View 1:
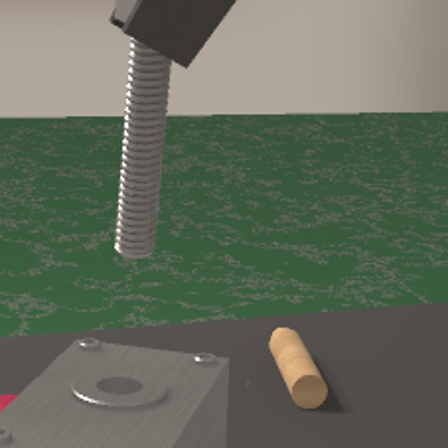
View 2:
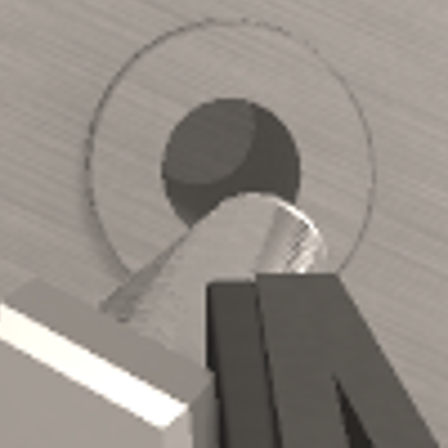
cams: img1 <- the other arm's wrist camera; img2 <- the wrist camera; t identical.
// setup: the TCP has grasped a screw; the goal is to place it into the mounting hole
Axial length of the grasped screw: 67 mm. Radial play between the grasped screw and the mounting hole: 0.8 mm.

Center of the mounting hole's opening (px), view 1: (119, 385)
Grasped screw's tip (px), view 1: (134, 249)
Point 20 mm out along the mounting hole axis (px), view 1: (121, 307)
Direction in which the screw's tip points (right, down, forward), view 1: [-0.08, 0.92, 0.40]
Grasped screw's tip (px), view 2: (260, 267)
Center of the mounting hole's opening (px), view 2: (231, 170)
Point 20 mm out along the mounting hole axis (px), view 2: (254, 201)
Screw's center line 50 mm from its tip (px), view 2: (100, 440)
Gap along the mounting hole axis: 35.0 mm
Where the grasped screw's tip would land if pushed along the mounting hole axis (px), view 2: (219, 202)
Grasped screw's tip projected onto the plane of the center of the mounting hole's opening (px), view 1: (130, 386)
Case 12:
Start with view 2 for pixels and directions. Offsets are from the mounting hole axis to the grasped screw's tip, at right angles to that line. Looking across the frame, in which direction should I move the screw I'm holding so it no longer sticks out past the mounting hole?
To the right.
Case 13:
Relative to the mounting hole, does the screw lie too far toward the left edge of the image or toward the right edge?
It lies too far toward the left edge.
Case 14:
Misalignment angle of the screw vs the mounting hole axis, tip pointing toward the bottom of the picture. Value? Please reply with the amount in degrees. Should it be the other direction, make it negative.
-0.9
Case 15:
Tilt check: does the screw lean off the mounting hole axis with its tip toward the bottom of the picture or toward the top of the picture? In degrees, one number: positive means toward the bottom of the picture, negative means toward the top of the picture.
-0.9
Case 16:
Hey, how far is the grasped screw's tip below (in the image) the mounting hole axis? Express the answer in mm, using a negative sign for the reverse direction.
2.5
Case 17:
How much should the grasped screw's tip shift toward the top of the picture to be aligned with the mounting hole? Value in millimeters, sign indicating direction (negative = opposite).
2.5
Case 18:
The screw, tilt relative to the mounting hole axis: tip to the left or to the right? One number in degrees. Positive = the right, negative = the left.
14.4
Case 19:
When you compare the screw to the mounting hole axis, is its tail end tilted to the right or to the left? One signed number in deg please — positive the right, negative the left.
-14.4
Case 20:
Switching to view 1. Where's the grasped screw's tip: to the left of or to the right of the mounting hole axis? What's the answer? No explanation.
Right
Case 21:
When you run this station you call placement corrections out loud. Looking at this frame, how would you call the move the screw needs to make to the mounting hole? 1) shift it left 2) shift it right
1
